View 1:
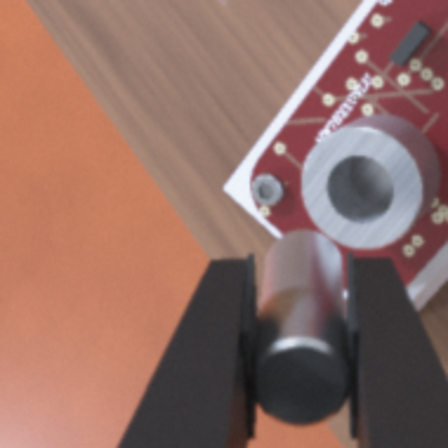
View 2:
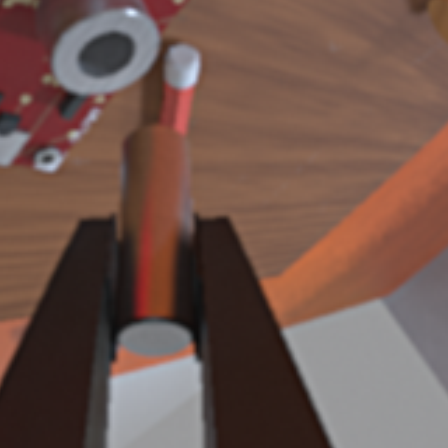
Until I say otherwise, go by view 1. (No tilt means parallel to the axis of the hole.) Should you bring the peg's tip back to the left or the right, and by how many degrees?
The right, 20°
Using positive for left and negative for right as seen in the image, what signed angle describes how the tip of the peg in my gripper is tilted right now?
20°
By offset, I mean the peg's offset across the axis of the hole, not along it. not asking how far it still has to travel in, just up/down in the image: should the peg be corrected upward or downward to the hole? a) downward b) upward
b
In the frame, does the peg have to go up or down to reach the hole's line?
It has to go up in the frame.
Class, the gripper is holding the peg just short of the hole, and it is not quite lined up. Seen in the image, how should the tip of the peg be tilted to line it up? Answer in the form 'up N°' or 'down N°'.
down 3°
